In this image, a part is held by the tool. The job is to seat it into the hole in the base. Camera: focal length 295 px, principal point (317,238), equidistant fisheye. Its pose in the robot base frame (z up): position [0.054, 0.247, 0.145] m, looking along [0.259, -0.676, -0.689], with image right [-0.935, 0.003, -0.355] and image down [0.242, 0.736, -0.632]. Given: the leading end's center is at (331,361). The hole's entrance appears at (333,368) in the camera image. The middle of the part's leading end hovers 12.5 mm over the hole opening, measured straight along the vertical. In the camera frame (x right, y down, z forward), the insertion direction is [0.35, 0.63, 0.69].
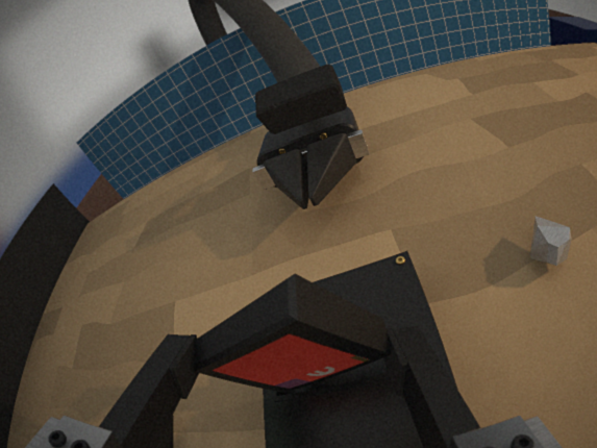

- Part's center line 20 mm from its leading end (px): (294,351)
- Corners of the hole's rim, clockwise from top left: (275,364), (391,334), (400,368), (276,396)
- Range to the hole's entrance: 13.2 cm
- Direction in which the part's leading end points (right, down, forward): [0.69, 0.46, 0.57]
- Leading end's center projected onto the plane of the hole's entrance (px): (341,370)
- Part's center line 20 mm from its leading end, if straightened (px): (313,344)
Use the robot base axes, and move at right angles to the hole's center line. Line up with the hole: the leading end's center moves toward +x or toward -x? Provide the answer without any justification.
+x
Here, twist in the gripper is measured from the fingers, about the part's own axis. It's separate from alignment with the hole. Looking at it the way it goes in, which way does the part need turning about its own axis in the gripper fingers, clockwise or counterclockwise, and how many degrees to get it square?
4° clockwise
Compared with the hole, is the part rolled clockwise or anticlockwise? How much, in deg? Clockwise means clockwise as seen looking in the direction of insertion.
1° clockwise
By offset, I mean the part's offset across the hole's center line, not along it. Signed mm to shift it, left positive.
3.5 mm
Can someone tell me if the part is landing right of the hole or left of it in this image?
It's landing right of it.
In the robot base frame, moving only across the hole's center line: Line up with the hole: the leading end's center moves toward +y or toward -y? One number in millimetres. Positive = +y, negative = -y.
-1.4
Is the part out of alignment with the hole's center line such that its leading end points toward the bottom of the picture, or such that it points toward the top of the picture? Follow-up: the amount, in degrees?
3° up
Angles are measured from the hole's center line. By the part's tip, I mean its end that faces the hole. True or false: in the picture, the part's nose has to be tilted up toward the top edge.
False
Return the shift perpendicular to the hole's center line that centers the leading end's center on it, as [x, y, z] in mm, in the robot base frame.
[3.5, -1.4, 0.0]
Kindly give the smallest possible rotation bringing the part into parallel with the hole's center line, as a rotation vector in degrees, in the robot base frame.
[3, -23, 0]
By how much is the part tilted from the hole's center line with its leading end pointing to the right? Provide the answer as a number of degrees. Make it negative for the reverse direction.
23
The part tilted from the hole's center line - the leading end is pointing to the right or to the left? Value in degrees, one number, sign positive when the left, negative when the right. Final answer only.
-23
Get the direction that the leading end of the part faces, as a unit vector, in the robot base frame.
[-0.38, -0.04, -0.92]
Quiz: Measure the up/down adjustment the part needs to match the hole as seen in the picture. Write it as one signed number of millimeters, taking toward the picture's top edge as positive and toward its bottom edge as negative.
+1.4 mm
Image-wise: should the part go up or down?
Up
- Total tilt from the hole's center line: 23°
